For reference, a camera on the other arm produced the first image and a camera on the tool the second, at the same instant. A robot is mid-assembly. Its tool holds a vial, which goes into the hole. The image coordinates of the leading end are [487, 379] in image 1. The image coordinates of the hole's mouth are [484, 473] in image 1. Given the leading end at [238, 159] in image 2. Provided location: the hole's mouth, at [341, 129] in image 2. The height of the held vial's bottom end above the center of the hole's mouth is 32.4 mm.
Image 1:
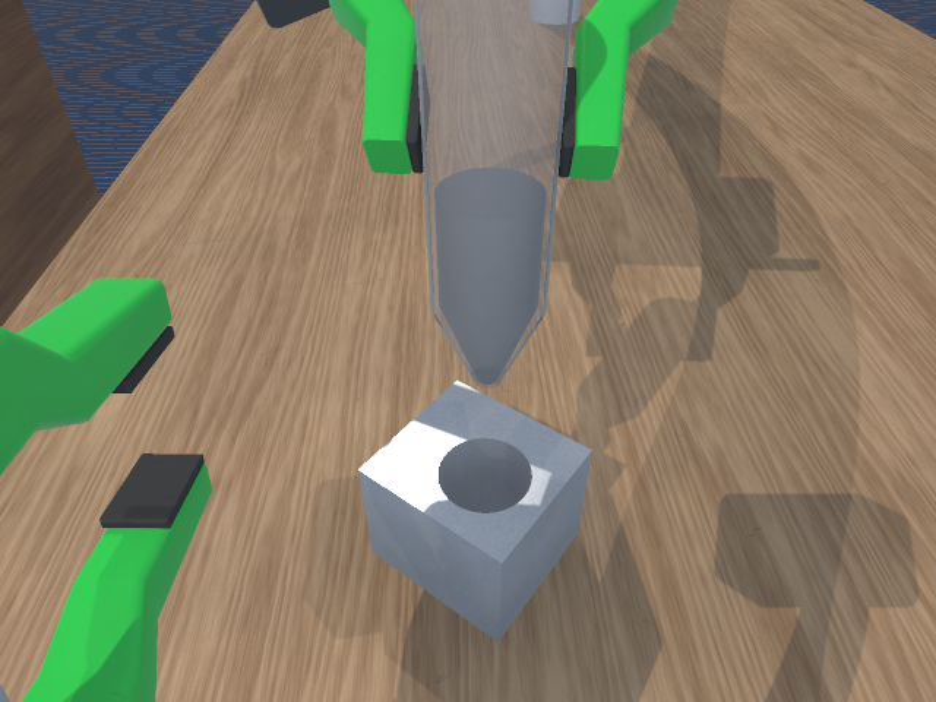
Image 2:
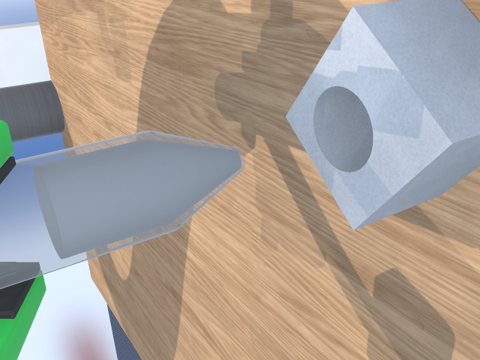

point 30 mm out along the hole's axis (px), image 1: [486, 387]
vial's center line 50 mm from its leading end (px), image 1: [490, 165]
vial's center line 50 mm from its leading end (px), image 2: [21, 219]
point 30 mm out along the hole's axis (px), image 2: [247, 155]
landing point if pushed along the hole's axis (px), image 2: [341, 130]
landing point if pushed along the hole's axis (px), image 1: [485, 473]

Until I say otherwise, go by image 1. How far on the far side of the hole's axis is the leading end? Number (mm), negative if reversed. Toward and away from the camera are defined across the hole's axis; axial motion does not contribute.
0.0

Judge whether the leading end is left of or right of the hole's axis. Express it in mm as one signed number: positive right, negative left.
0.2

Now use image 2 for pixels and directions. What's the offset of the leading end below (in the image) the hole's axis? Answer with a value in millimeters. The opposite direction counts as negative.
0.2
